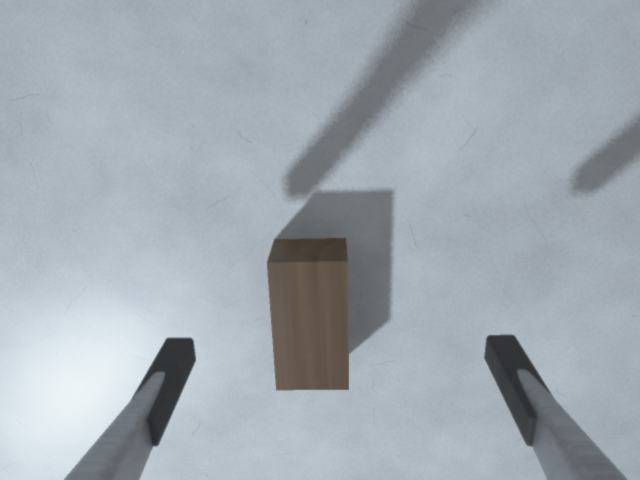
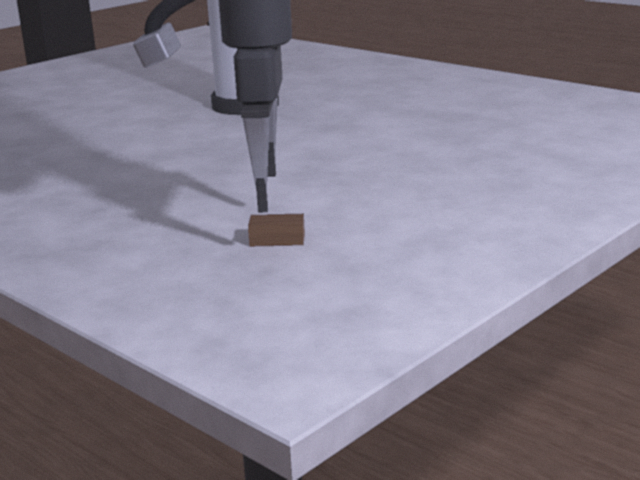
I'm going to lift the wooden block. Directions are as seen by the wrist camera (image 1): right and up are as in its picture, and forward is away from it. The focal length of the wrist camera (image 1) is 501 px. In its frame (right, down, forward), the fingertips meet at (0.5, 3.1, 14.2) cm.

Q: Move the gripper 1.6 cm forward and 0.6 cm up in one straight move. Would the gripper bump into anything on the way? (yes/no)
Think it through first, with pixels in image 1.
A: Path of the gripper's tip: (338, 348) to (338, 317)
Height above the table: 4.3 cm to 2.5 cm
Nothing is in the way.
Answer: no
